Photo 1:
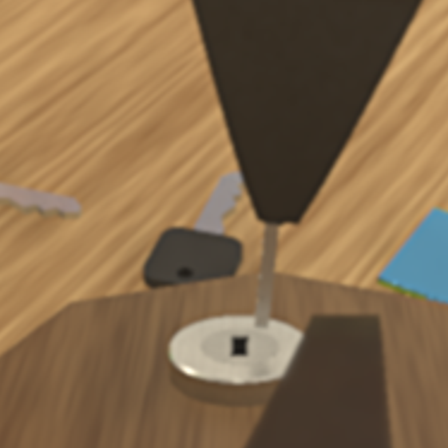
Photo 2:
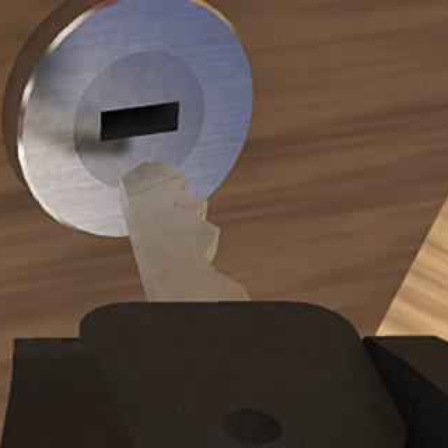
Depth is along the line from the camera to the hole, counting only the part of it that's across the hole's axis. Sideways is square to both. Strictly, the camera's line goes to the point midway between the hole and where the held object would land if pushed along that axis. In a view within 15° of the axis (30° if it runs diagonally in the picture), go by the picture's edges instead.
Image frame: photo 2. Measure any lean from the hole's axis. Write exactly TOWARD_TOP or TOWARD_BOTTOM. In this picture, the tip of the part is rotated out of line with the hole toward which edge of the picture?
TOWARD_TOP
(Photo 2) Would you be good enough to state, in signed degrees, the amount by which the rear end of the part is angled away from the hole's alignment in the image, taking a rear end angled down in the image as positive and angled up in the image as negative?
+13.2°
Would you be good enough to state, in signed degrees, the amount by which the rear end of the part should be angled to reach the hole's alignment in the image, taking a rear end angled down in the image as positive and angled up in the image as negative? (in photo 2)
-13.2°
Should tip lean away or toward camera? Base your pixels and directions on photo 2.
toward
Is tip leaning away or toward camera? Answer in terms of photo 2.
away
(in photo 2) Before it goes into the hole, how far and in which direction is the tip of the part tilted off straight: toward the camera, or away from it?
8.4° away from the camera
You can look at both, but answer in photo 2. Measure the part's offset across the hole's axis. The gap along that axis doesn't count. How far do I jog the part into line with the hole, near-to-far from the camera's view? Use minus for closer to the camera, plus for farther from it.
-2 mm
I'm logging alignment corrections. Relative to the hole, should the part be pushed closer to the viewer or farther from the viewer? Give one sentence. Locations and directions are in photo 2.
It should be pushed closer to the viewer.
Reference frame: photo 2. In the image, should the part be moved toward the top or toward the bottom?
Top
